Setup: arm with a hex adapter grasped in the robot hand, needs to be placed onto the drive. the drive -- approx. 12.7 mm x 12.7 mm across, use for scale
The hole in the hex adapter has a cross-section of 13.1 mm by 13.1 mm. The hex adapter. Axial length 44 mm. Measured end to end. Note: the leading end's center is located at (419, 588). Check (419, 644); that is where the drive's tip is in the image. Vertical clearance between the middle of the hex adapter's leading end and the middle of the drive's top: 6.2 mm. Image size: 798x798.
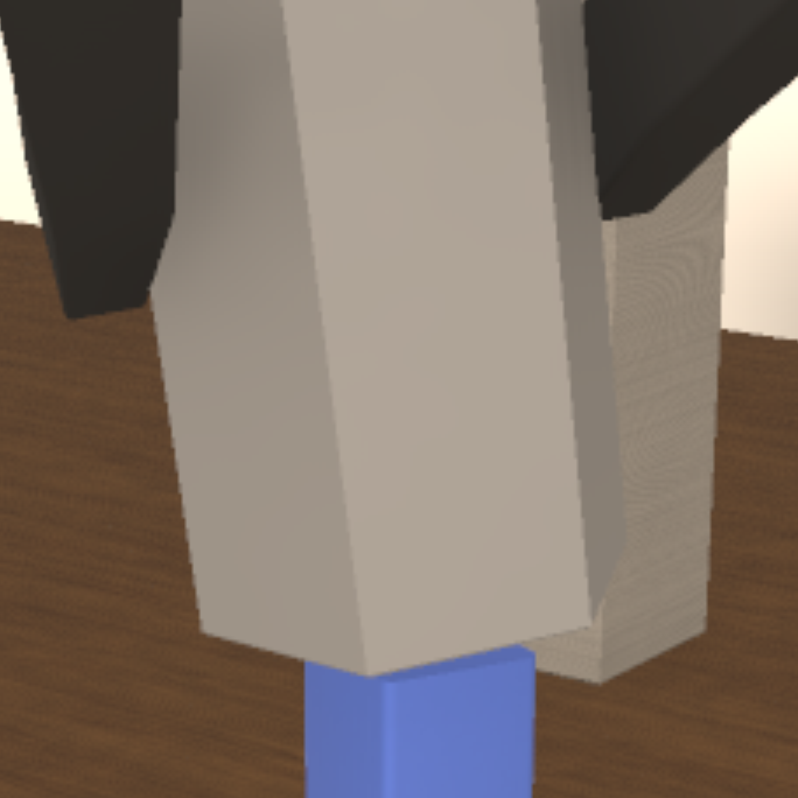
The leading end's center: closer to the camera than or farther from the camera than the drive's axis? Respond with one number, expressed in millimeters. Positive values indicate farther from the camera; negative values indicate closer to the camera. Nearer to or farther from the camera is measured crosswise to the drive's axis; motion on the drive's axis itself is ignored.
-6.5
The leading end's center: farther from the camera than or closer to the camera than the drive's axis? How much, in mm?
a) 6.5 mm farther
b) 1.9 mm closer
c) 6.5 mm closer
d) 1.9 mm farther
c
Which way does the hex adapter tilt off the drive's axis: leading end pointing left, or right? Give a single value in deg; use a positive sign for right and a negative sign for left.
7
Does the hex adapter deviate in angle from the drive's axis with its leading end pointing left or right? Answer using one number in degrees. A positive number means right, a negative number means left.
7
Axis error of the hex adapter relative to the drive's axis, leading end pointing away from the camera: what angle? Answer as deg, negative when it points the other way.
4
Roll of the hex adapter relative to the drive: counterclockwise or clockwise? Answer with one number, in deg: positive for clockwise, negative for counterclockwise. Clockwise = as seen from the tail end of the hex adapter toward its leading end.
13
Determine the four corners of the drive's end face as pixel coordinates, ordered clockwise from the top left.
(299, 633), (449, 609), (541, 656), (386, 683)
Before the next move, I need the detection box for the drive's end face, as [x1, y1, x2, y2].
[299, 609, 541, 683]
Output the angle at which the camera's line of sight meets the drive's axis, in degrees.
72
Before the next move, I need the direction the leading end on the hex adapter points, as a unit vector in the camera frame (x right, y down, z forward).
[0.10, 0.89, 0.45]
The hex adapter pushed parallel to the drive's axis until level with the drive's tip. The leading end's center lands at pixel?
(418, 673)
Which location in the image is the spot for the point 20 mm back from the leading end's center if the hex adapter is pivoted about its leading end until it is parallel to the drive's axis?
(422, 300)
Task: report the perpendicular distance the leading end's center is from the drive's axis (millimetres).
6.5
